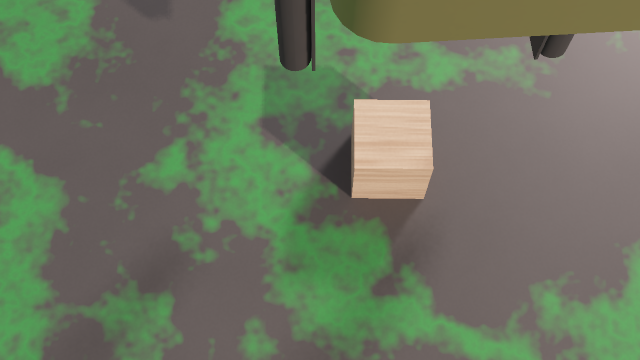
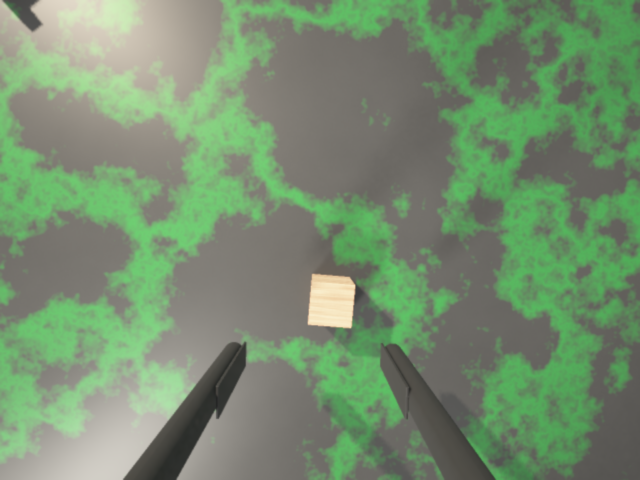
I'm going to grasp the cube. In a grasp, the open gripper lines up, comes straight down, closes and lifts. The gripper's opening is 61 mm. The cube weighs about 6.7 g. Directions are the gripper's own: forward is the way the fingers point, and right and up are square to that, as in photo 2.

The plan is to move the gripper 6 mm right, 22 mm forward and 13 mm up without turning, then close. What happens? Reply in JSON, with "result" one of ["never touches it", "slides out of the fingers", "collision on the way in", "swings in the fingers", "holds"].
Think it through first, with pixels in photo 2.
Open fingertips: (268, 310) and (381, 311)
Their height above the table: 16 mm
Way in: clear.
The fingers overlap it by 6 mm from their tips.
Width at the pads: 22 mm
Once gripped, the pads press on it head-on.
Weight: about 6.7 g
Center of mass: (330, 299), 6 mm horizontally from the middle of where it's gripped
The pads can hold that.
Answer: {"result": "holds"}
